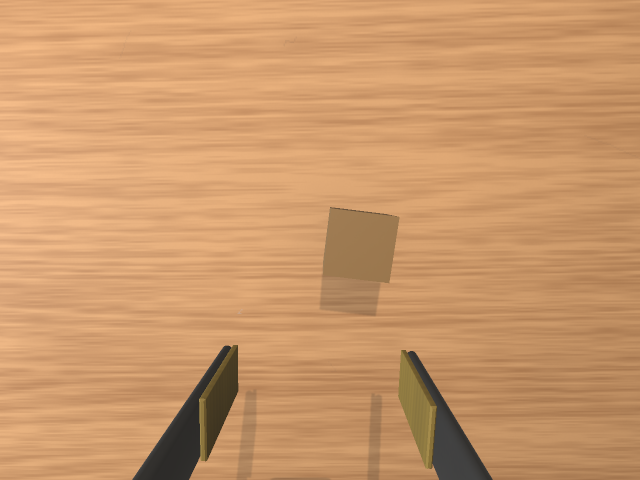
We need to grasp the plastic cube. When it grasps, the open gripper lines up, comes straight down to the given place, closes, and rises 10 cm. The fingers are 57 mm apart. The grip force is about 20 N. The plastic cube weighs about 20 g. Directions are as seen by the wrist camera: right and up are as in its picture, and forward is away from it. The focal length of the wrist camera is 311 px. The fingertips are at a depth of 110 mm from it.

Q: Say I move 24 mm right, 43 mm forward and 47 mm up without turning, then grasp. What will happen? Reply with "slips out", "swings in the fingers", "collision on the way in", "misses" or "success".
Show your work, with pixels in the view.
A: Open fingertips: (310, 236) and (426, 239)
Their height above the table: 4 mm
Way in: clear.
The fingers overlap it by 24 mm from their tips.
Width at the pads: 27 mm
Once gripped, the pads press on it head-on.
Weight: about 20 g
Center of mass: (357, 241), 1 mm horizontally from the middle of where it's gripped
The pads can hold that.
Answer: success

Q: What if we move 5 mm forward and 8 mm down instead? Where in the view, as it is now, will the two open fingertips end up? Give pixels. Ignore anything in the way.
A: (241, 385) and (396, 390)

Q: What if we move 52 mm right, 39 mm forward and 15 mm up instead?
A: (367, 302) and (486, 305)

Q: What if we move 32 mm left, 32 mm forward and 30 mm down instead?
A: (187, 405) and (311, 409)
